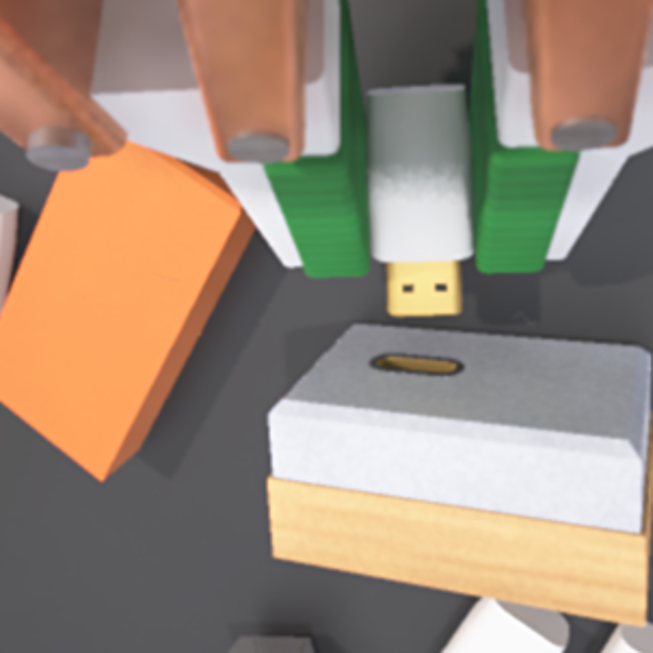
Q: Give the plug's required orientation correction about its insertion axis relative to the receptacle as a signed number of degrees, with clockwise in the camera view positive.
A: 16°
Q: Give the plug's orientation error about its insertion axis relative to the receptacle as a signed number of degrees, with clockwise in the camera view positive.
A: -16°
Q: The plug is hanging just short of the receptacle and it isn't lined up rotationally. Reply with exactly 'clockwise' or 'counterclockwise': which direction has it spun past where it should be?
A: counterclockwise
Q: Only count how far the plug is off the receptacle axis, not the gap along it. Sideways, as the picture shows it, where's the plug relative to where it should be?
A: Too far right
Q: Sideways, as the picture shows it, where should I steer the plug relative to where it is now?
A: Further left
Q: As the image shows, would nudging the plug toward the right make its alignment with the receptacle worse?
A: Yes
